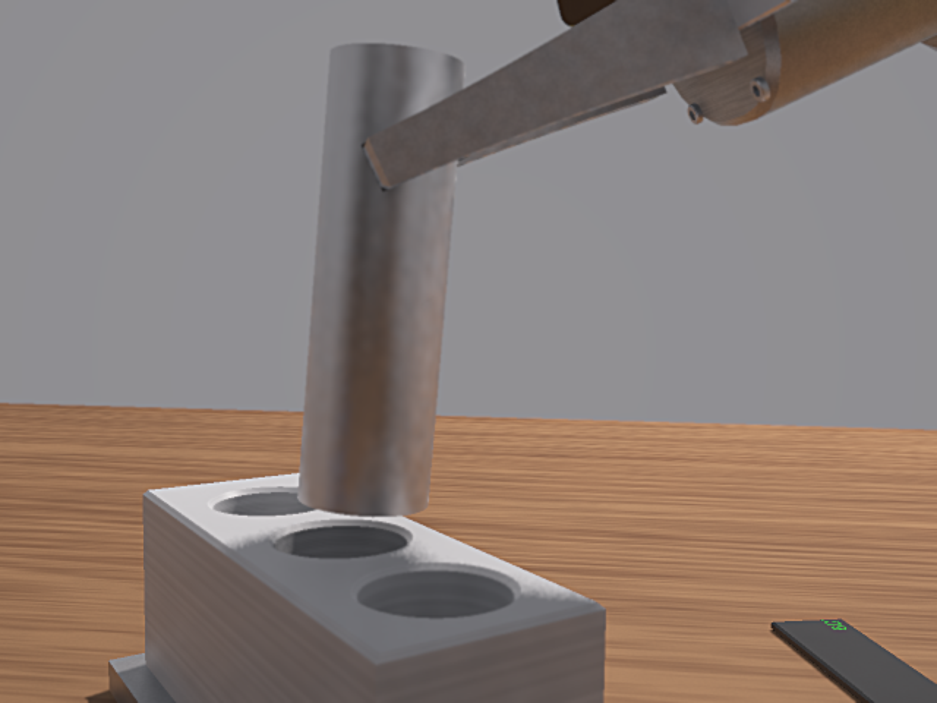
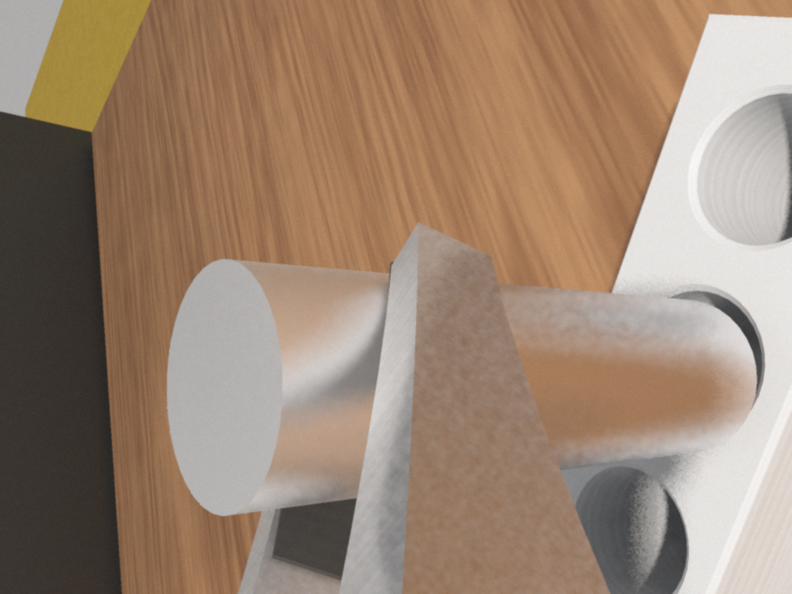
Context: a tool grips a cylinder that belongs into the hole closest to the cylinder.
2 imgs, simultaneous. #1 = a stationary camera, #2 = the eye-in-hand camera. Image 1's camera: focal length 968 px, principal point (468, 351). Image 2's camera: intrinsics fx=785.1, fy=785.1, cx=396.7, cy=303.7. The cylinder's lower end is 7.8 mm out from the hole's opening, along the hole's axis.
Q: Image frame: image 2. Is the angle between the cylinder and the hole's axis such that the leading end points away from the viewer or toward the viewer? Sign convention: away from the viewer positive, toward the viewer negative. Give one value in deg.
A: +3
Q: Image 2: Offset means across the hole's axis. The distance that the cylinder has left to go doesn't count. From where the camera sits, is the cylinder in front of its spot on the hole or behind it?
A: in front
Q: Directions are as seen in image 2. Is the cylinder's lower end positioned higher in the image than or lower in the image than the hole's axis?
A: lower
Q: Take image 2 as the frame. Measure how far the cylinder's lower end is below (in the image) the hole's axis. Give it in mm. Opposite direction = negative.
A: +2.6
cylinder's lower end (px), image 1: (363, 499)
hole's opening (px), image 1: (341, 537)
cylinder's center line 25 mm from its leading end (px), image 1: (372, 384)
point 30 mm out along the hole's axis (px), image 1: (341, 397)
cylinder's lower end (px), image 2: (682, 375)
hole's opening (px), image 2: (688, 362)
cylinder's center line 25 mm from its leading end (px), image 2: (598, 377)
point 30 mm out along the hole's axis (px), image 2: (586, 351)
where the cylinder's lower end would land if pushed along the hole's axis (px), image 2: (706, 377)
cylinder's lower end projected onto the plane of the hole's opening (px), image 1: (363, 535)
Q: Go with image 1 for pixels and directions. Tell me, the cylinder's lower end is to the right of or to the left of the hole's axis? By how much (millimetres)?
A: 4.7 mm right
